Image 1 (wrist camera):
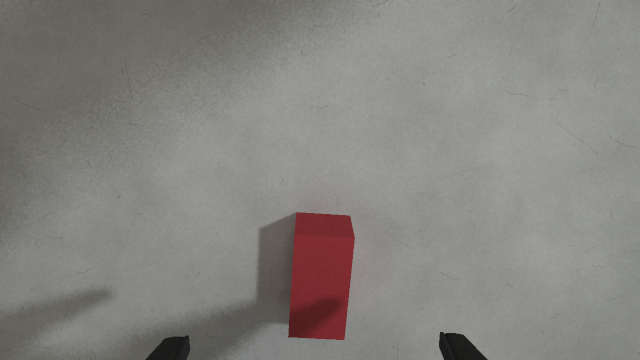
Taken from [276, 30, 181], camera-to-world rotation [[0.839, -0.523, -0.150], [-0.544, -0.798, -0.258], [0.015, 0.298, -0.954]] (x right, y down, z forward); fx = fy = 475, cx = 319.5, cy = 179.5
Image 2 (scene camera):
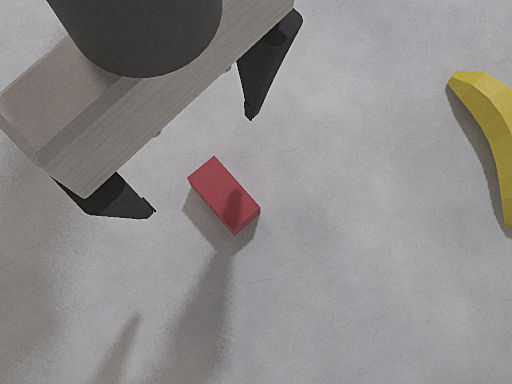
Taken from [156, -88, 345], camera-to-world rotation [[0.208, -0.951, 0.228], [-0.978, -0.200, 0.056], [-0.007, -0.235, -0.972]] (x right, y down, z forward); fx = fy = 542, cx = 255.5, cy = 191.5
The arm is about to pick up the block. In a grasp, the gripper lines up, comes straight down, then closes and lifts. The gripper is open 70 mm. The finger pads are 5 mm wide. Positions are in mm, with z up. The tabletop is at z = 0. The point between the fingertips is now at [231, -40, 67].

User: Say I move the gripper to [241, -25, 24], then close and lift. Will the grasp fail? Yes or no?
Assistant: Yes

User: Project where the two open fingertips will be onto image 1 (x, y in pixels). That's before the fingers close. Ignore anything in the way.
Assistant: [215, 223] and [411, 221]

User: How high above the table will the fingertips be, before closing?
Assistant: 24 mm

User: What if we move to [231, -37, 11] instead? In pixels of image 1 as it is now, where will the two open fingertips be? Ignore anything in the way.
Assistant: [220, 247] and [399, 245]

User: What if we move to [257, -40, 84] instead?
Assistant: [259, 334] and [552, 331]

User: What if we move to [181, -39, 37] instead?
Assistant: [95, 355] and [292, 352]

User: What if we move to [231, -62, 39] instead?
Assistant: [248, 336] and [448, 334]

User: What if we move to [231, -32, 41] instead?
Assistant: [194, 275] and [407, 273]
